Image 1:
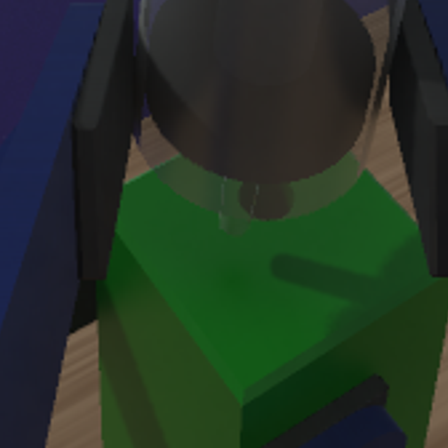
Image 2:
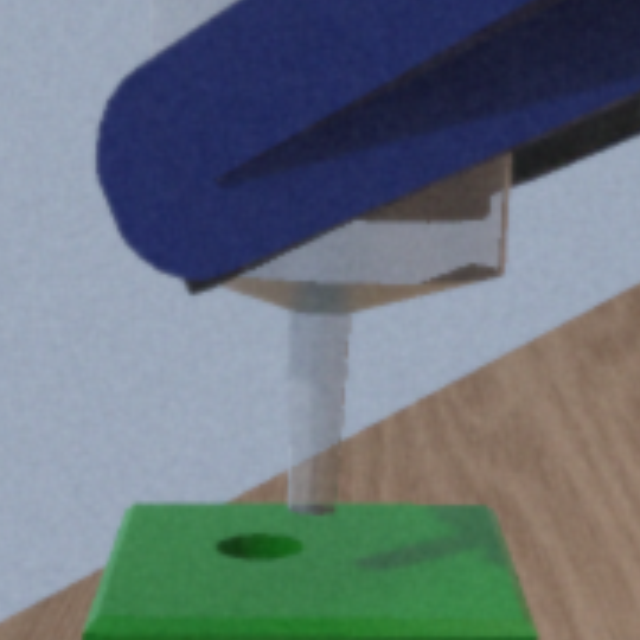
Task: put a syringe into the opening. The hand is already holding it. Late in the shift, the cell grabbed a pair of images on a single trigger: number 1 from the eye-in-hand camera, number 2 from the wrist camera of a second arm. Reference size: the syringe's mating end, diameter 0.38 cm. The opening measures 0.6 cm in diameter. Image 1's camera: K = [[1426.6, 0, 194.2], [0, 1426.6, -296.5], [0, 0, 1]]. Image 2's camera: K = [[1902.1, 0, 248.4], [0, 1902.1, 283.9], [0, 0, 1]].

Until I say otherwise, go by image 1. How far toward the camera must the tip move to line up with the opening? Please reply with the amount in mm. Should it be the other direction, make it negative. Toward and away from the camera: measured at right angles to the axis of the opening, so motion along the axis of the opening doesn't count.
-7.0
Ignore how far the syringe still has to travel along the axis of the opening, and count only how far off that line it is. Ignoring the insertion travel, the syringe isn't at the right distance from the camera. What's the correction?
Move it farther from the camera.
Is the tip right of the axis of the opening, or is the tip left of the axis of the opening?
Left
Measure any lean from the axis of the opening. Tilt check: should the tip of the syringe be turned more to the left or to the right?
right
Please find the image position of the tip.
(234, 223)
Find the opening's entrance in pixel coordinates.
(266, 196)
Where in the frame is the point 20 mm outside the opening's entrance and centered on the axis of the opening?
(275, 65)
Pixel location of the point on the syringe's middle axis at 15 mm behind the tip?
(250, 122)
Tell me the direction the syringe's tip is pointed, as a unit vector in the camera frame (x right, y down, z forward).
[-0.09, 0.83, 0.55]
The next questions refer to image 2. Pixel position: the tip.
(312, 509)
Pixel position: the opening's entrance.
(259, 546)
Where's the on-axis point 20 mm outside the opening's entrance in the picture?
(258, 256)
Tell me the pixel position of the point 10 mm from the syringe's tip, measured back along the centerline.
(318, 355)
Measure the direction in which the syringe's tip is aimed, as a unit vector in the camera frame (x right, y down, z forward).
[-0.04, 0.99, 0.10]
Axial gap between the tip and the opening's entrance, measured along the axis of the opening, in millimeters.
4.6 mm
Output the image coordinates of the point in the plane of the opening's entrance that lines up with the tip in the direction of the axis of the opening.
(312, 577)
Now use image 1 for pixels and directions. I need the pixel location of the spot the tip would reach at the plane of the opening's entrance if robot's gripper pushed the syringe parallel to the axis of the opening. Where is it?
(233, 251)
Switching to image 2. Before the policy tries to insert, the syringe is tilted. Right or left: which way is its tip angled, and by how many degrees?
Left, 2 degrees
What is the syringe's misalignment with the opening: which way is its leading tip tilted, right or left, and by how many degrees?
Left, 2 degrees
